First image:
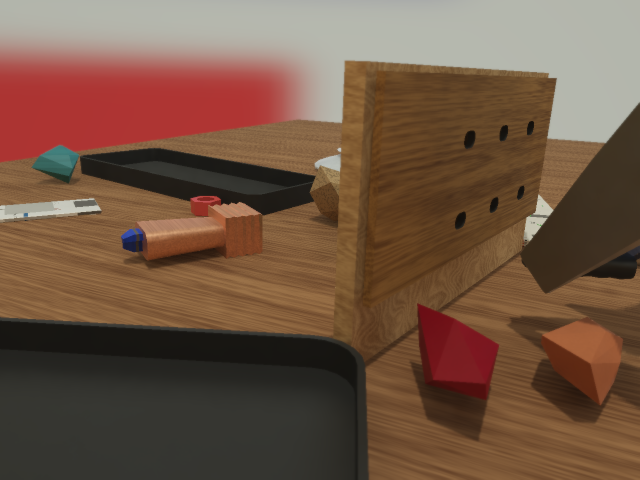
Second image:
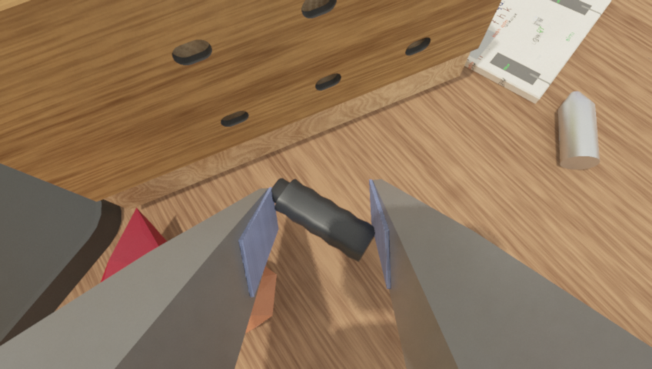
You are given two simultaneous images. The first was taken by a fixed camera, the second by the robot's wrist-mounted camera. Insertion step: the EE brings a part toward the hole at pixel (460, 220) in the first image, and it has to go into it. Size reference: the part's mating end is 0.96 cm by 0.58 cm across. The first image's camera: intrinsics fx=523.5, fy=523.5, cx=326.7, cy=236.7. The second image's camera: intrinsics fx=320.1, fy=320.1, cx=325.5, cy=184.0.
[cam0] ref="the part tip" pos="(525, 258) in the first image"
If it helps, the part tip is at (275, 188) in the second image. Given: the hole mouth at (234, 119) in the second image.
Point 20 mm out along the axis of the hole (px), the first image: (507, 230)
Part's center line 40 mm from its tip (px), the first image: (626, 265)
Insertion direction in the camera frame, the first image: [-0.79, -0.21, 0.58]
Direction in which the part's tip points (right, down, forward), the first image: [-1.00, -0.06, 0.05]
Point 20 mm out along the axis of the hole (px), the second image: (250, 163)
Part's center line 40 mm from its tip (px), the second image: (366, 244)
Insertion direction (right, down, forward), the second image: [-0.38, -0.85, 0.35]
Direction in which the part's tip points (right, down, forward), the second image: [-0.83, -0.49, 0.25]
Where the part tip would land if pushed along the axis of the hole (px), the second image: (253, 130)
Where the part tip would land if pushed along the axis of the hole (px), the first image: (461, 244)

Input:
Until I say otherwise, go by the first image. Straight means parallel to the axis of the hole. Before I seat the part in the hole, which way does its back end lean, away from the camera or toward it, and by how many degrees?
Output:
Away from the camera, by 33.2 degrees.

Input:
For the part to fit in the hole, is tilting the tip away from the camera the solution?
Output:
Yes

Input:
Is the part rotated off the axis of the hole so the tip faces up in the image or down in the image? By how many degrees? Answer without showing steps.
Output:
Down, 9.1°

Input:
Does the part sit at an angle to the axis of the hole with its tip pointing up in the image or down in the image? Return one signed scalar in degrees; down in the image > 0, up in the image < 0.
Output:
9.1

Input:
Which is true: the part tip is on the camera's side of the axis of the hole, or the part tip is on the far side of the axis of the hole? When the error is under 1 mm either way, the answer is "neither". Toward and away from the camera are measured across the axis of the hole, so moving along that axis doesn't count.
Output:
Far side

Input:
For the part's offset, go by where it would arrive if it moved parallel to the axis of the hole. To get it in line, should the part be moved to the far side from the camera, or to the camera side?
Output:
To the camera side, 7 mm.

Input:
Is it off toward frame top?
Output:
No
